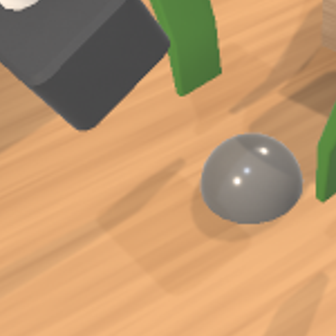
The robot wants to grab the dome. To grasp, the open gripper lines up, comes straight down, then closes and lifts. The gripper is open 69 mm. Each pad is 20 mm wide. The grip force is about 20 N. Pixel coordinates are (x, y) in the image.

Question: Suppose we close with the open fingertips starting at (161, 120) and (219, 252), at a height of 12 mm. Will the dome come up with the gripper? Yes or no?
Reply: No
